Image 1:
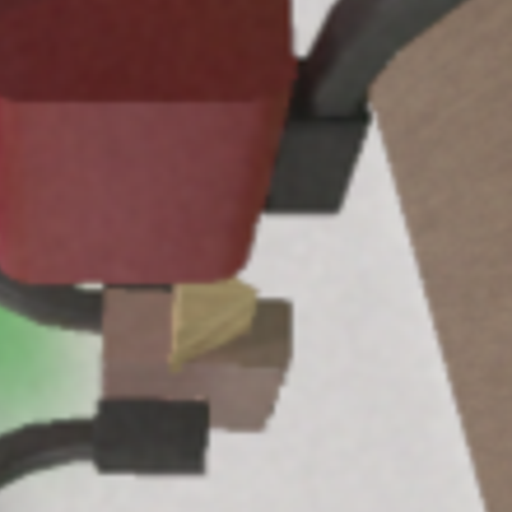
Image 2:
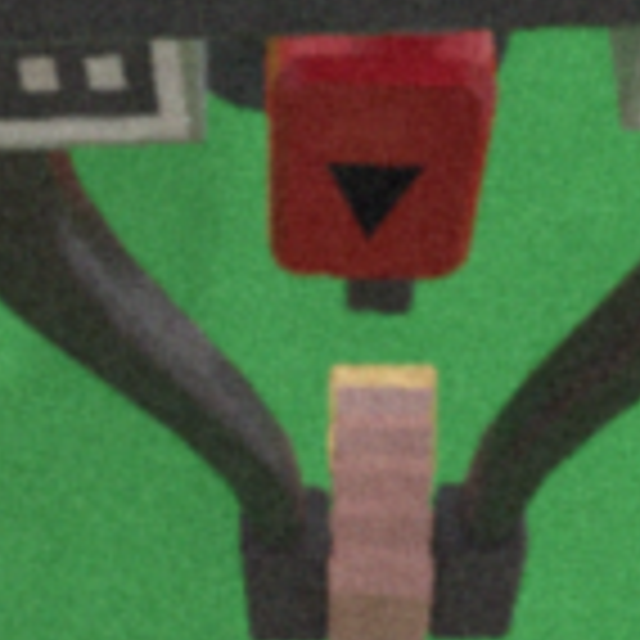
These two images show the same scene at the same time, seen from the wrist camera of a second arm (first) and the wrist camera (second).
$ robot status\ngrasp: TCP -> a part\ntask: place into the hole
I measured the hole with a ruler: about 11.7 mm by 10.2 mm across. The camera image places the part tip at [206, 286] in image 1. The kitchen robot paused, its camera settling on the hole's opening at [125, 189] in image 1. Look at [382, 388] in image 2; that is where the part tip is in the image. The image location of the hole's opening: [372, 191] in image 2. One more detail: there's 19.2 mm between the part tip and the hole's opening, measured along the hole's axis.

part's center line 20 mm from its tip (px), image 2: [379, 525]

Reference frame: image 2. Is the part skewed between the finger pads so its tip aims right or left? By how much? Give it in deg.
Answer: 3° right
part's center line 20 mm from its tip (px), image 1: [192, 351]
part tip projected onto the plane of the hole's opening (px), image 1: [222, 199]
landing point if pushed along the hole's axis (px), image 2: [375, 271]

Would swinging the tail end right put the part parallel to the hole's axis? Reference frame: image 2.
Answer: yes

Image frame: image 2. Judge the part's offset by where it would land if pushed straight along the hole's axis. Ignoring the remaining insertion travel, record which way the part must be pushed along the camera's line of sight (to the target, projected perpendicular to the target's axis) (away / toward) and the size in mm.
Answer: Toward, 10.6 mm

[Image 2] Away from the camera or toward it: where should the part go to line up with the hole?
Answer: Toward it
